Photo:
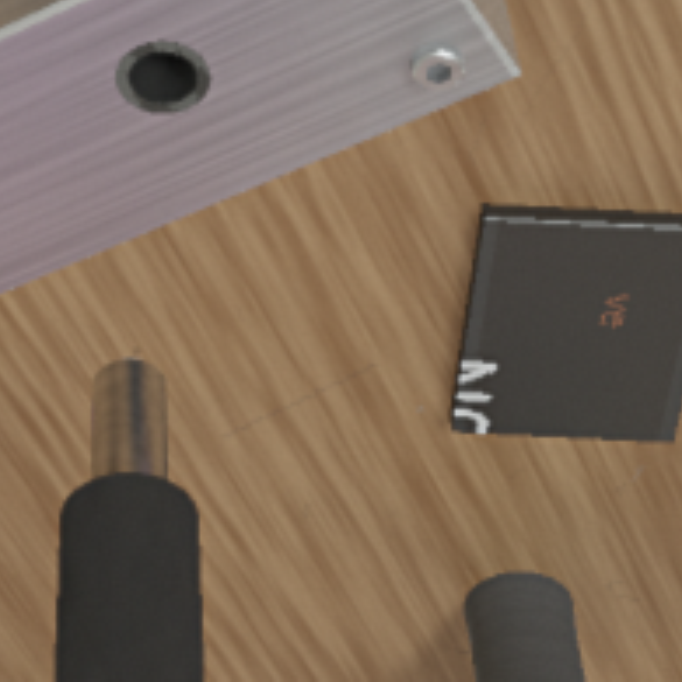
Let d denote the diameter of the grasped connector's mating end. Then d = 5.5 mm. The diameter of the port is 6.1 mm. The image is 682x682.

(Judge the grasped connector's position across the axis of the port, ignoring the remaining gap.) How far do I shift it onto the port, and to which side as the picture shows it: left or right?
2.1 mm to the right
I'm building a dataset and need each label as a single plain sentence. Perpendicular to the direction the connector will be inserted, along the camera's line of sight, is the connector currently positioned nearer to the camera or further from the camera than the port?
It is positioned further from the camera.
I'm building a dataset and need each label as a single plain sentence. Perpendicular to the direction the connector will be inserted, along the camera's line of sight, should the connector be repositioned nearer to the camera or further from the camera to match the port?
It should be repositioned nearer to the camera.
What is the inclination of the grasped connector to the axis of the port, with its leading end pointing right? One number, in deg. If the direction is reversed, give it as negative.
-2
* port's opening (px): (163, 77)
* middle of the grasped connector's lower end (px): (129, 375)
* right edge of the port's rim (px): (197, 78)
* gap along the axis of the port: 27.7 mm
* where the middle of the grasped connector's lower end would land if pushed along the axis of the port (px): (138, 93)
